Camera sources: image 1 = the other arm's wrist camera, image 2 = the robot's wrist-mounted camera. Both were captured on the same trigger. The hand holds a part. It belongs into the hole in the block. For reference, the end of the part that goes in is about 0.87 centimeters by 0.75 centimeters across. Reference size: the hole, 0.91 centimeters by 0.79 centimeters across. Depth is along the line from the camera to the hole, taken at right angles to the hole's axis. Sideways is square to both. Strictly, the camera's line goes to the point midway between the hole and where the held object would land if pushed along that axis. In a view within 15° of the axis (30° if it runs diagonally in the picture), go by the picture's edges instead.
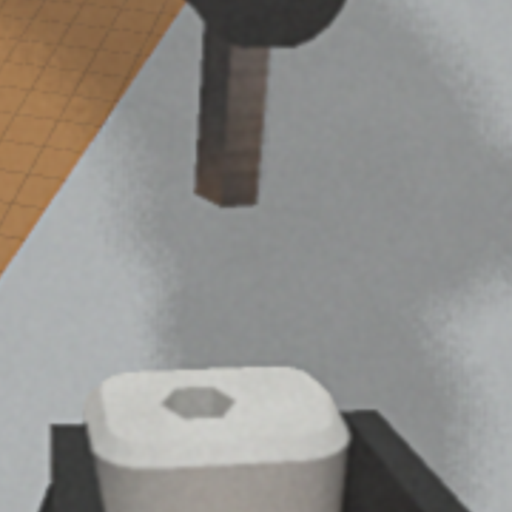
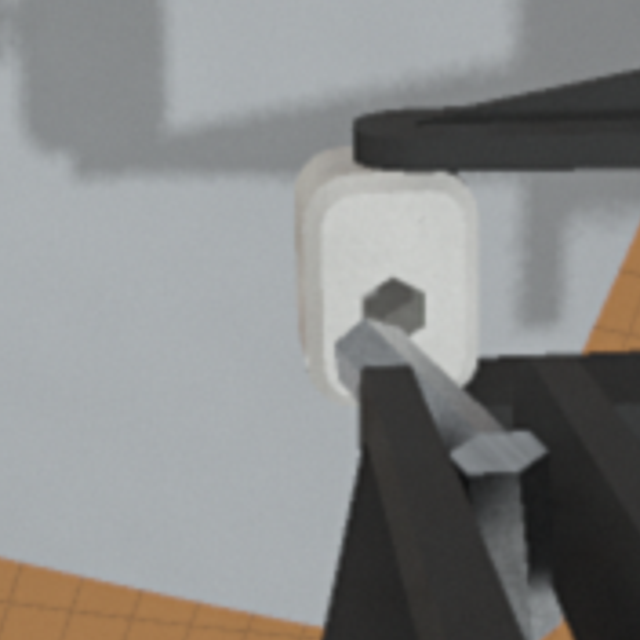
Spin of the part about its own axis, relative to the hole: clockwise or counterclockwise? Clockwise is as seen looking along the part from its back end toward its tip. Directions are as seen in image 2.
Counterclockwise

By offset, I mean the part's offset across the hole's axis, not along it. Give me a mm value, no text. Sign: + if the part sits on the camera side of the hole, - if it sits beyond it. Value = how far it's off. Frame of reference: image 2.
5.6

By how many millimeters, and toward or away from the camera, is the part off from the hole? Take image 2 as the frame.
5.6 mm toward the camera.

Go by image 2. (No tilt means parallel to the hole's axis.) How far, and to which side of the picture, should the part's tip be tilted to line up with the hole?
11° to the right

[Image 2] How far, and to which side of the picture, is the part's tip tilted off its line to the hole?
11° to the left

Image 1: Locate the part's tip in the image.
(229,194)

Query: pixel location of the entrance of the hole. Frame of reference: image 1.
(198,402)

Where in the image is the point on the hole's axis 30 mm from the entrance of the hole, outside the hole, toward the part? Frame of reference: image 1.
(205,158)

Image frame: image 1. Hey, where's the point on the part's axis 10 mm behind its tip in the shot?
(235,116)

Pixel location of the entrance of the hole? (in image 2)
(393,311)

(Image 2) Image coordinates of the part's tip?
(367,352)

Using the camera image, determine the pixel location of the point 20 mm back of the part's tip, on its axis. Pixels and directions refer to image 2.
(431,420)

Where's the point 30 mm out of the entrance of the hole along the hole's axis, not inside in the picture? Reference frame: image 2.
(431,404)

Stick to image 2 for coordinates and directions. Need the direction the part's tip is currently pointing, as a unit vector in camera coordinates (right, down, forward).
[-0.23, -0.19, 0.96]

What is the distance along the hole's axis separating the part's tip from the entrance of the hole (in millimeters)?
23.8

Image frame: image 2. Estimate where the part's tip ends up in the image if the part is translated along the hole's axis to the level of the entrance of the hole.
(344,284)

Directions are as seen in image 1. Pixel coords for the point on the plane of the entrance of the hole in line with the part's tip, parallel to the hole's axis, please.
(222,378)
